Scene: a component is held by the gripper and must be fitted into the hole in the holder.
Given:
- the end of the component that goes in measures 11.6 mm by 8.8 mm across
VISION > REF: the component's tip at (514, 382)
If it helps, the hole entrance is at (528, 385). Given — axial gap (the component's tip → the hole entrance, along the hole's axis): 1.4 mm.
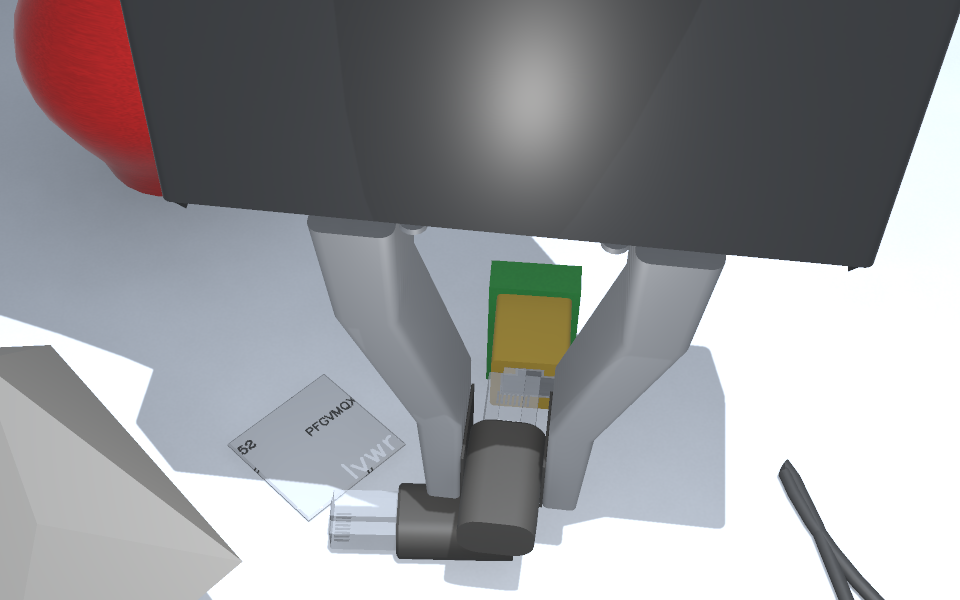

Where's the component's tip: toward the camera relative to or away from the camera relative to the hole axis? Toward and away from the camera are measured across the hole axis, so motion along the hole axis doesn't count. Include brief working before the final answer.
Tip at (514, 382), hole at (528, 385)
Gap along the axis ≈ 1.4 mm
Pushed straight in, it lands at (514, 377)
Its miss has a component of 7.1 px toward the camera
Scale that way ≈ 2.66 px/mm
Offset = 7.1 / 2.66 = 2.7 mm
=> toward
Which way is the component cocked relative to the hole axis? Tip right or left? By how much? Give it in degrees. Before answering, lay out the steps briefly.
Tip at (514, 382)
30 mm back along its center line: (500, 493)
If it were straight, that would be at (506, 493)
The difference has a component of 5.6 px left
At about 4.69 px/mm, that's 5.6 / 4.69 = 1.2 mm
Its rear end leans asin(1.2 / 30) = 2° that way, so its tip points right
=> right, 2°
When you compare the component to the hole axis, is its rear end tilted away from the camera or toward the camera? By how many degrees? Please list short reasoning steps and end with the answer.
Tip at (514, 382)
30 mm back along its center line: (500, 493)
If it were straight, that would be at (506, 493)
The difference has a component of 0.1 px away from the camera
At about 2.57 px/mm, that's 0.1 / 2.57 = 0.0 mm
Its rear end leans asin(0.0 / 30) = 0° that way
=> 0°
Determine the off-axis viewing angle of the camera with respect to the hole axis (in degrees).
53°
